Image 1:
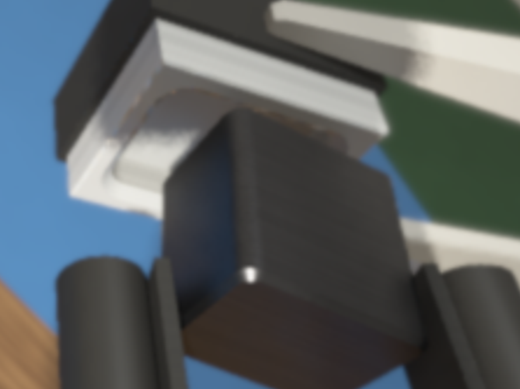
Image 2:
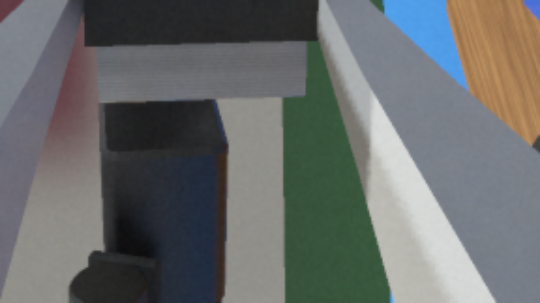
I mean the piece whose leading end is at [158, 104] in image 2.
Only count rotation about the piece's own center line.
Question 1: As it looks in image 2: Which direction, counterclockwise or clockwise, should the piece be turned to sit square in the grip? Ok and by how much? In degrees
Clockwise, 22.1 degrees
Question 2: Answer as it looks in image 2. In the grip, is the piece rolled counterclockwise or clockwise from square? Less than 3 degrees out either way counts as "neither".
Counterclockwise
